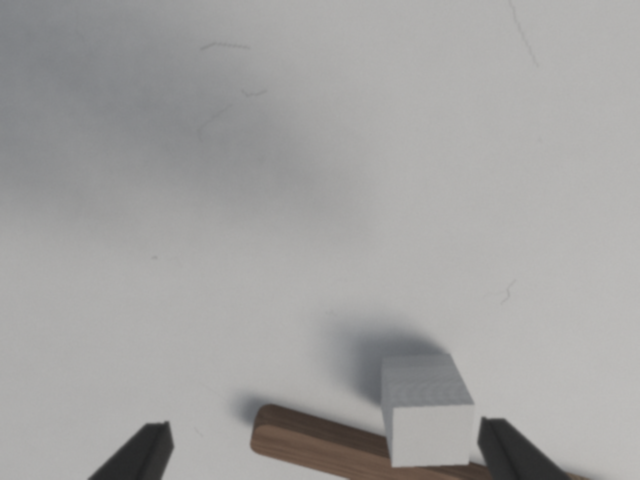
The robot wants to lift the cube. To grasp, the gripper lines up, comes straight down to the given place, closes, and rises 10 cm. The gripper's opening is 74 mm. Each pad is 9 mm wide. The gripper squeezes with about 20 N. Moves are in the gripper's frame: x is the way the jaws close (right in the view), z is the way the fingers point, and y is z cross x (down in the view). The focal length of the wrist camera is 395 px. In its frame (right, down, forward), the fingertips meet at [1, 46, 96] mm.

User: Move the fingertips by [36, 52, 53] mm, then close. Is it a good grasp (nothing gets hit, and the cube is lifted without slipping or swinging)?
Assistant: Yes

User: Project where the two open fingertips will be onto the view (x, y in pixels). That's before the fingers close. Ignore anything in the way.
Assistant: [321, 423] and [501, 420]

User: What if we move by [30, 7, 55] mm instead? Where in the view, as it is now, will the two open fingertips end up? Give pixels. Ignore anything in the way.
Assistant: [305, 327] and [501, 324]

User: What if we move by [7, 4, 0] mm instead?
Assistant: [205, 445] and [507, 442]
